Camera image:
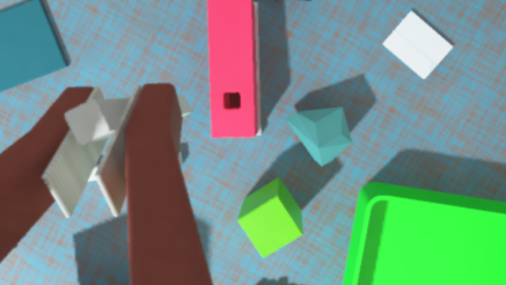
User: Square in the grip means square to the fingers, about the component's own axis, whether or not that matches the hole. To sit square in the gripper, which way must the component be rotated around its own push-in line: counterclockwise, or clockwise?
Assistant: It must be rotated clockwise, by 24.1 degrees.
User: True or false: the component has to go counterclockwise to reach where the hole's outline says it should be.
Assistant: False.
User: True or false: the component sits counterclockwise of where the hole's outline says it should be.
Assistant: True.
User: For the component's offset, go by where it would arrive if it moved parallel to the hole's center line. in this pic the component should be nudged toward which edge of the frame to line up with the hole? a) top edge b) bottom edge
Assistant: a
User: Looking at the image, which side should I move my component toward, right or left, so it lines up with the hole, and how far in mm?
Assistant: Right, 13.6 mm
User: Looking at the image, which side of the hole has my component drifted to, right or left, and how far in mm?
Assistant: Left, 13.6 mm
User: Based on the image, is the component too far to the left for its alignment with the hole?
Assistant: Yes
